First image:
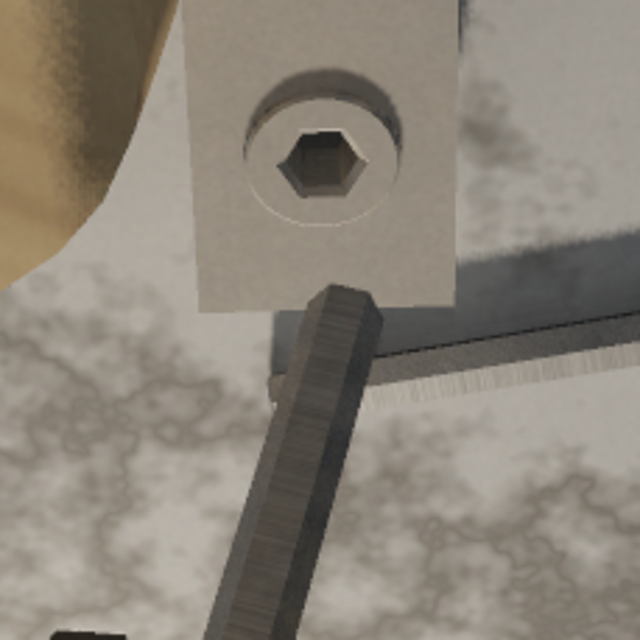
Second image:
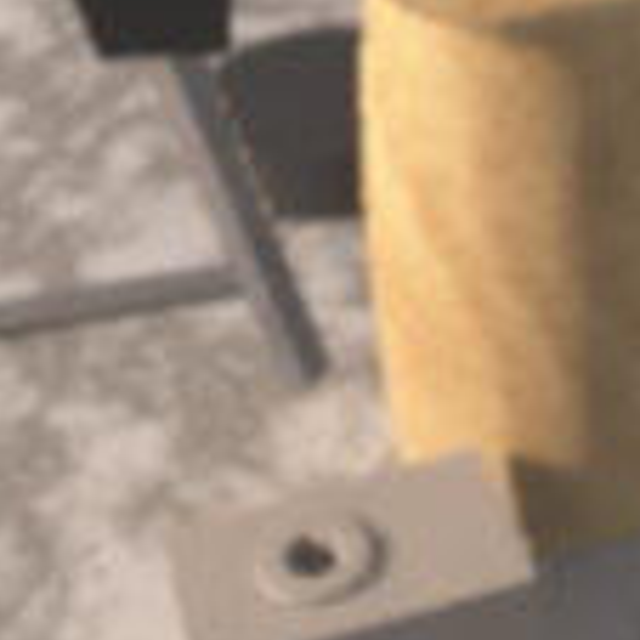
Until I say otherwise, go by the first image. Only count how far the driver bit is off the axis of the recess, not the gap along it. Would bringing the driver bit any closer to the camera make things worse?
Yes
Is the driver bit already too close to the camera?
Yes
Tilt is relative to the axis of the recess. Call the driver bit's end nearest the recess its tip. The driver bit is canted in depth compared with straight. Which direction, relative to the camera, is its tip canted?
Toward the camera
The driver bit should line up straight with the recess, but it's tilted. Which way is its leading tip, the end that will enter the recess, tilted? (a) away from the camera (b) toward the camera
b
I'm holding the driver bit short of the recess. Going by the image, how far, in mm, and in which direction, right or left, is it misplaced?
1.1 mm, right
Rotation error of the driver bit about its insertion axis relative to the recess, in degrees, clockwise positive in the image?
+8
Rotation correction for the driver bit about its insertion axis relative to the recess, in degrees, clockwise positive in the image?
-8
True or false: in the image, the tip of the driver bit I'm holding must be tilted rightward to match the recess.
False
